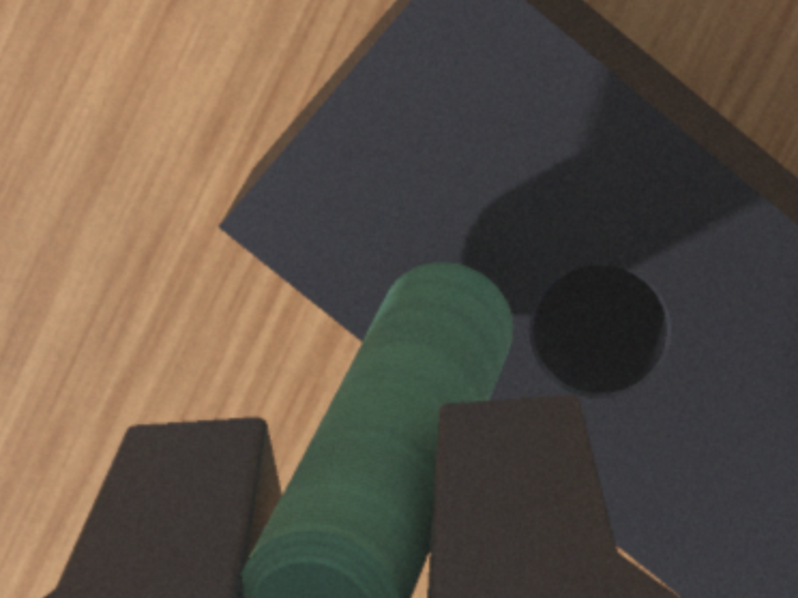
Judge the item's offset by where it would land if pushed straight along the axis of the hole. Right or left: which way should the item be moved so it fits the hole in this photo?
right

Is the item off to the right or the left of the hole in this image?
The left

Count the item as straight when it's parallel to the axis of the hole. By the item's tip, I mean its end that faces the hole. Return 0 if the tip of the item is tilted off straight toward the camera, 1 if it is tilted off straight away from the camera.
0

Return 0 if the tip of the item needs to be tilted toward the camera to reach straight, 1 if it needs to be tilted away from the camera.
1

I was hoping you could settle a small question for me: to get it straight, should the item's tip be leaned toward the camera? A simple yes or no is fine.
No

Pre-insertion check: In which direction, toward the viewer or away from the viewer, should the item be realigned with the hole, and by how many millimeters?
Away from the viewer, 1.3 mm

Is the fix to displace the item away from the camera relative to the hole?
Yes

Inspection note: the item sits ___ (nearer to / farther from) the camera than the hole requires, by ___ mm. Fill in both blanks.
Nearer to, 1.3 mm

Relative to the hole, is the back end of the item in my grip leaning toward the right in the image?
No

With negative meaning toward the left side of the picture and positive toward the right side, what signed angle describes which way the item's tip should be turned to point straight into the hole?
-6.7°

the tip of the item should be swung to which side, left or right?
left
